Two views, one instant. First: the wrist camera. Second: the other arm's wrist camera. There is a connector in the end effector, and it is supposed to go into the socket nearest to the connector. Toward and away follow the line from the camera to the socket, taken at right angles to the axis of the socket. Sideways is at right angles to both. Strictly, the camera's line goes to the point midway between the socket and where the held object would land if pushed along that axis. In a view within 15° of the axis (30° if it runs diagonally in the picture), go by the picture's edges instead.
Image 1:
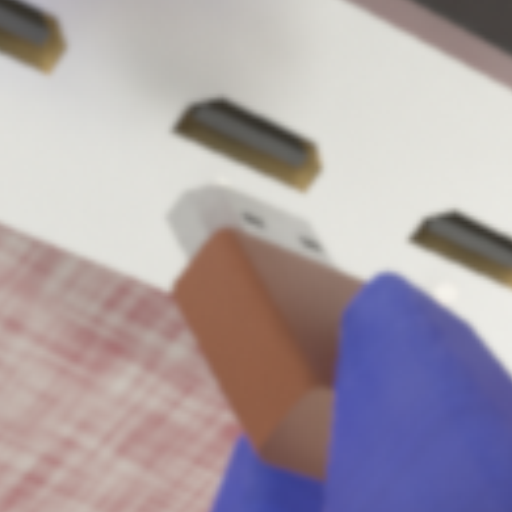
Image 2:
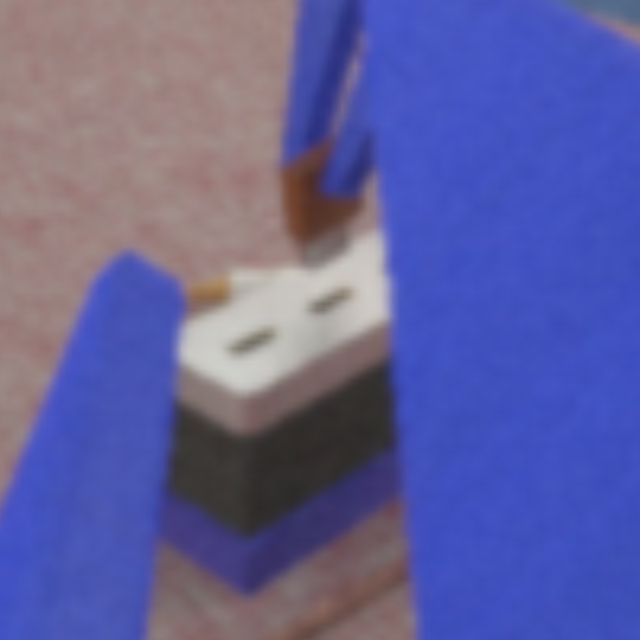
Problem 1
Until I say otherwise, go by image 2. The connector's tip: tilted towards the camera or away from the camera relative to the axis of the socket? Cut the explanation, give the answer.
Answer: Away

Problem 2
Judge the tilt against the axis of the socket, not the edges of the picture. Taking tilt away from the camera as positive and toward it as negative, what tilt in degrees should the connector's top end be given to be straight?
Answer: +5°

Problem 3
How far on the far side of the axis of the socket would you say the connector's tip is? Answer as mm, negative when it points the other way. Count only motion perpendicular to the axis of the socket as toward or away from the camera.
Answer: 3.3

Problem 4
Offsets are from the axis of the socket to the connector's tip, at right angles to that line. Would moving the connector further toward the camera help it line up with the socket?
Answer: Yes

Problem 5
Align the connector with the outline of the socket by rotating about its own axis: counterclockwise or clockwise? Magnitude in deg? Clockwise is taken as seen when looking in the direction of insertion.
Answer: Counterclockwise, 2 degrees

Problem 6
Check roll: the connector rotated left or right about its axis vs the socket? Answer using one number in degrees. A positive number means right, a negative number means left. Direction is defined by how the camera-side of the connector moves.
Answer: -2

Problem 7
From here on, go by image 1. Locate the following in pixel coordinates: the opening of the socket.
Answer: x=254, y=142

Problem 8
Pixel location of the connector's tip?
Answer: x=246, y=220

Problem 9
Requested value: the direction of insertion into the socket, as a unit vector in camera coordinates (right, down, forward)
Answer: [-0.26, -0.61, 0.74]

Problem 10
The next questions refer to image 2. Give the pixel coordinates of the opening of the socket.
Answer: x=331, y=300

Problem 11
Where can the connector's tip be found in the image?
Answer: x=329, y=258

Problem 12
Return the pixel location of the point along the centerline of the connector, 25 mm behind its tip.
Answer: x=319, y=162

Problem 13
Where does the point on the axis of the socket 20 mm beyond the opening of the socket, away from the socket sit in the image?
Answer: x=332, y=222

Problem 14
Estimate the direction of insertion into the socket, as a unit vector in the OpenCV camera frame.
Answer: [0.02, 0.93, 0.38]

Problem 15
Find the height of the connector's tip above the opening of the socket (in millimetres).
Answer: 9.4 mm

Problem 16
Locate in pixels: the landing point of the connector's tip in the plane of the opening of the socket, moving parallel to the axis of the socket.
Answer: x=328, y=293

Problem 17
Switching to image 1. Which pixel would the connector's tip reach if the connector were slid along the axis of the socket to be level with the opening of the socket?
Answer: x=217, y=158

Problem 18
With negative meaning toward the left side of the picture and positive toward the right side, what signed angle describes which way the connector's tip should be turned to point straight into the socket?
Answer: +3°

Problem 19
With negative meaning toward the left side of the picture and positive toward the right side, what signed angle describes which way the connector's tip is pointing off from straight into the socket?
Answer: -3°
